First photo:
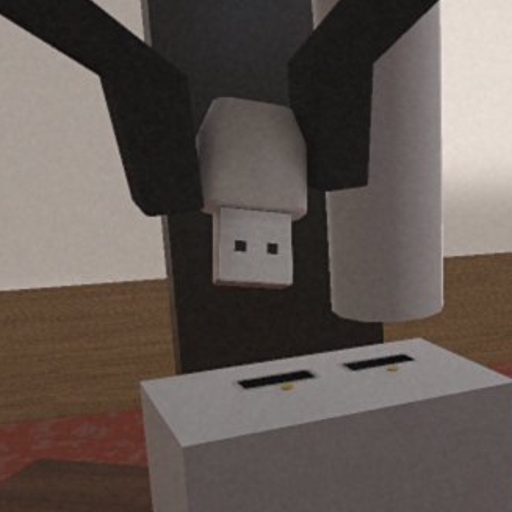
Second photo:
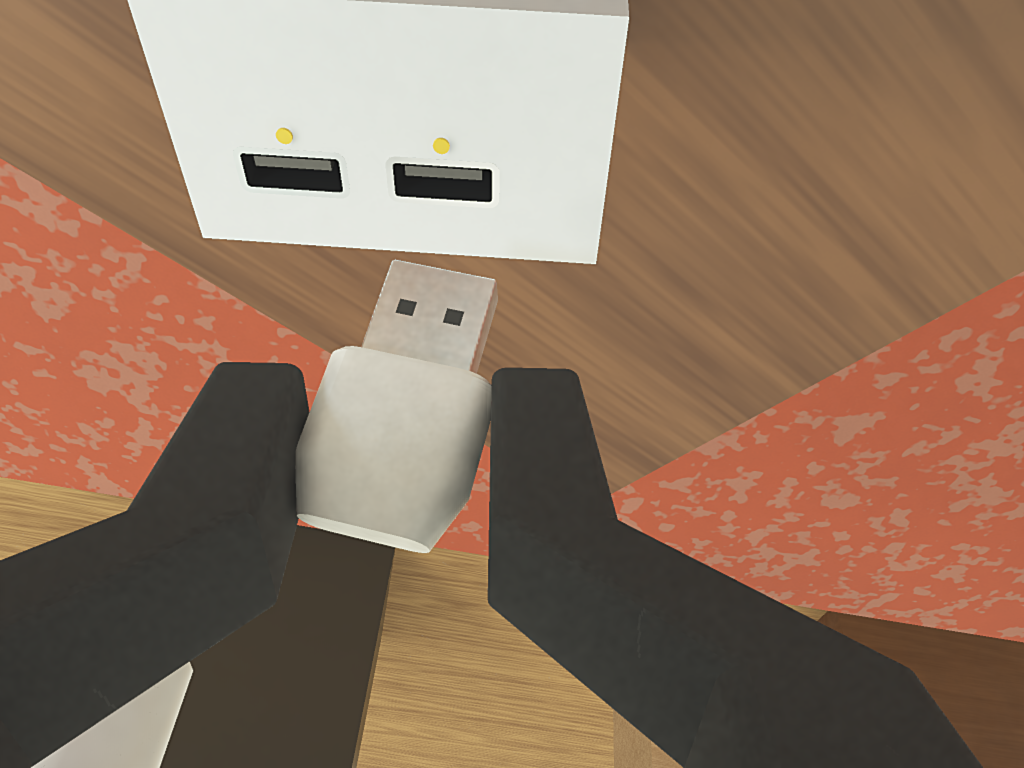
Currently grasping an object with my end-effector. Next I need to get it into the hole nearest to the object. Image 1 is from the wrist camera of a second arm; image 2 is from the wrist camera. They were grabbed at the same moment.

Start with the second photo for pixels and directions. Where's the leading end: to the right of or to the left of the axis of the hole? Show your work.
Leading end at [446, 279], hole at [443, 182]
Gap along the axis ≈ 15.9 mm
Pushed straight in, it lands at [462, 198]
Its miss has a component of 22.2 px right
Scale that way ≈ 8.05 px/mm
Offset = 22.2 / 8.05 = 2.8 mm
Answer: Right
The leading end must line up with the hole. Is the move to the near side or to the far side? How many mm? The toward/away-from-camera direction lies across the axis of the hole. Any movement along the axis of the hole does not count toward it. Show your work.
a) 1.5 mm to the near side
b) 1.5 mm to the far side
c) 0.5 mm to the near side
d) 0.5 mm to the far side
The second photo: leading end at [446, 279], hole at [443, 182]
The first photo: leading end at [252, 284], hole at [276, 379]
Let g be the gap along the axis, d the offset away from the second photo's camera, and s the offset to the right in the second photo
s ≈ 2.8 mm
In the second photo it looks 10.1 mm out along the axis: 0.56 g + 0.83 d - 0.02 s = 10.1
In the first photo it looks 15.6 mm out along the axis: 0.96 g + 0.29 d - 0.03 s = 15.6
Solving: g = 15.9 mm, d = 1.5 mm
Answer: a
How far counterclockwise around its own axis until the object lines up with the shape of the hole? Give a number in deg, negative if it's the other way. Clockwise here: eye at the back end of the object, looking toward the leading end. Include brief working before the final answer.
Across its leading end, its midline runs from [395, 268] to [497, 289]
Matched to the hole, that would run from [395, 268] to [497, 289]
So it's rolled about 0°
Answer: 0
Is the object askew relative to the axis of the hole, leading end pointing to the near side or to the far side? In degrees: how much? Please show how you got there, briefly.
Leading end at [446, 279]
20 mm back along its center line: [393, 441]
If it were straight, that would be at [419, 413]
The difference has a component of 43.0 px to the far side
At about 6.29 px/mm, that's 43.0 / 6.29 = 6.8 mm
Its back end leans asin(6.8 / 20) = 20° that way, so its leading end points to the near side
Answer: 20° to the near side
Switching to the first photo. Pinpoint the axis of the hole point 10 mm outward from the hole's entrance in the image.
[272, 320]
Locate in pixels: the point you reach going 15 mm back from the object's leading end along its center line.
[252, 194]
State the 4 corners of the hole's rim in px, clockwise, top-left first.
[236, 381], [306, 370], [316, 377], [244, 389]
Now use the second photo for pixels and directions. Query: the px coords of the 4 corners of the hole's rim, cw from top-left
[392, 162], [492, 168], [492, 202], [395, 196]
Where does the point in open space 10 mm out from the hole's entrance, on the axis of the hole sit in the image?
[431, 231]
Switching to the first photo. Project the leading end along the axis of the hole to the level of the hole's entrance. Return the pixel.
[258, 378]
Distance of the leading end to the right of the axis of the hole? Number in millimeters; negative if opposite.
-2.9
